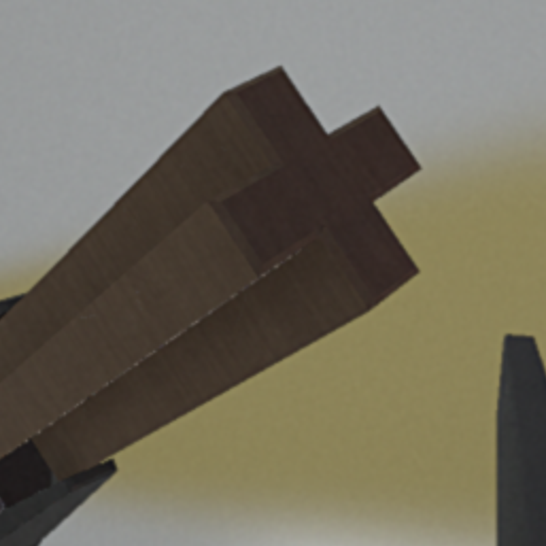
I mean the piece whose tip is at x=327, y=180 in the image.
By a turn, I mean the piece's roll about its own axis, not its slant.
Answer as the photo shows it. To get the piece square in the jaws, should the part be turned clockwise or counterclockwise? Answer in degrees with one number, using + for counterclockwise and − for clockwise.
-12
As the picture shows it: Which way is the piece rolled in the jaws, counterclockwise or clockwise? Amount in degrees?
Counterclockwise, 12 deg
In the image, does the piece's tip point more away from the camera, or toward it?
Toward
